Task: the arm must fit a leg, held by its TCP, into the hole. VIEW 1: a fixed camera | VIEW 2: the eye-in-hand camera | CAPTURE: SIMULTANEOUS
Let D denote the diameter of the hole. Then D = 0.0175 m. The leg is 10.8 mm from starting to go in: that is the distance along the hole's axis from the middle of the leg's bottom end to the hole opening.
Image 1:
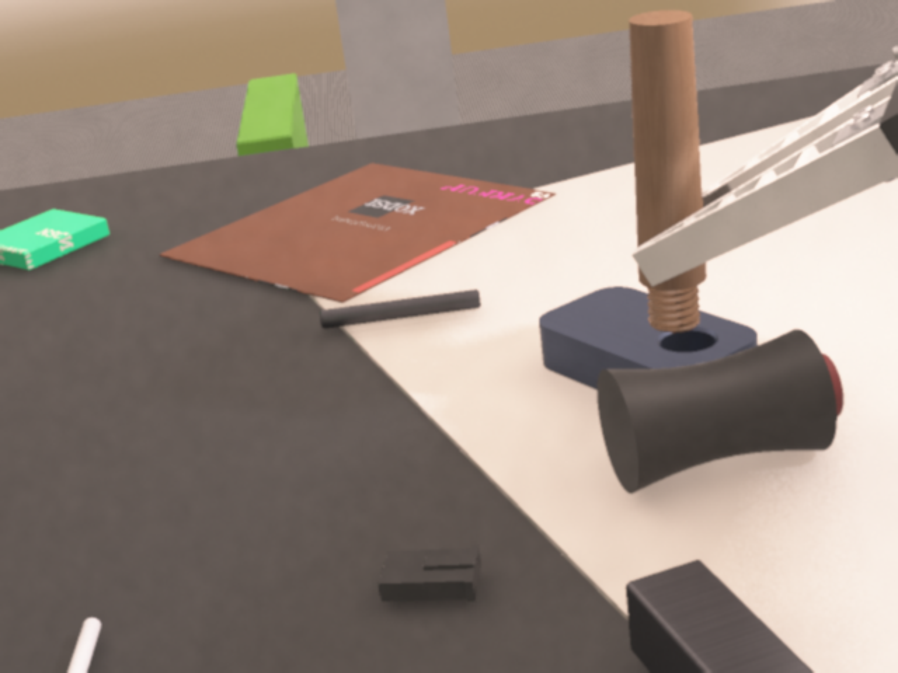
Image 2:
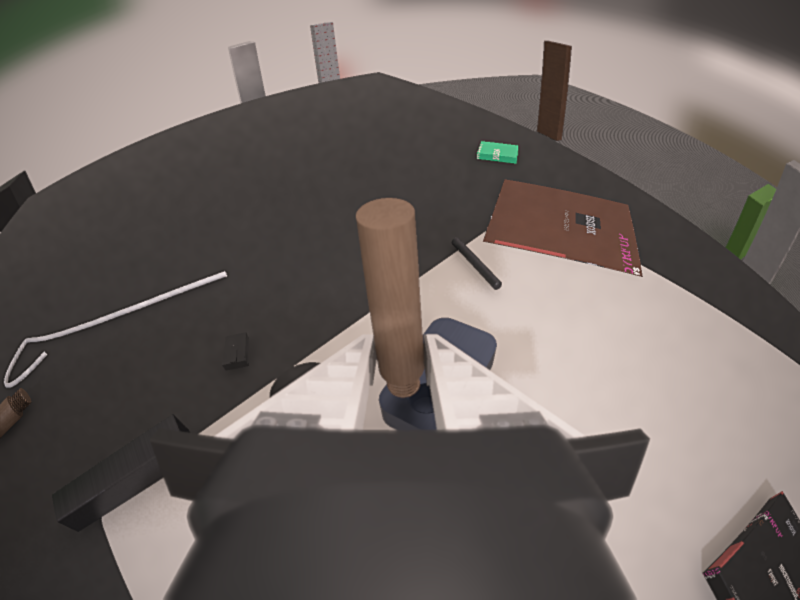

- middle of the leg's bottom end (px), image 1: [674, 322]
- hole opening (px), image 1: [687, 339]
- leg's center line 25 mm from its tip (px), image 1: [671, 247]
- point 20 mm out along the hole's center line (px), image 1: [684, 281]
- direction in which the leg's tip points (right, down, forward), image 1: [0.11, 0.90, 0.41]
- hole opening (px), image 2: [426, 396]
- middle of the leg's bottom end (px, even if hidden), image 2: [403, 384]
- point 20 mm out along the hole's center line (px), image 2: [426, 374]
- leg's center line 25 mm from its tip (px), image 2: [399, 353]
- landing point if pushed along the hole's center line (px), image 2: [404, 395]
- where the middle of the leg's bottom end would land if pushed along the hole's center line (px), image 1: [676, 354]
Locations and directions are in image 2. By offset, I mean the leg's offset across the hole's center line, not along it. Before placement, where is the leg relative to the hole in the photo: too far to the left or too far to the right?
It's too far to the left.
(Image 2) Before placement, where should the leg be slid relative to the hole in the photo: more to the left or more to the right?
It should be slid more to the right.
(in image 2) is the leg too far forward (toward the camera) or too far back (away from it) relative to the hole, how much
too far back, 1.4 mm
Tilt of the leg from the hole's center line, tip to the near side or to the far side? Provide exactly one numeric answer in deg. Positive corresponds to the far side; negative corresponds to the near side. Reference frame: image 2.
1
